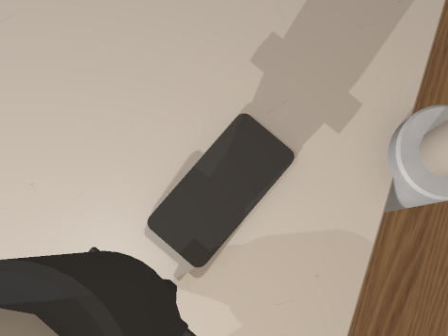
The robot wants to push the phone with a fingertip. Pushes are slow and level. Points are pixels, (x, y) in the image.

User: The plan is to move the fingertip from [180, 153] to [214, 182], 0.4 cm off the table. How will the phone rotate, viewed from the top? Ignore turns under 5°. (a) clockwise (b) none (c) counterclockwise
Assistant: b
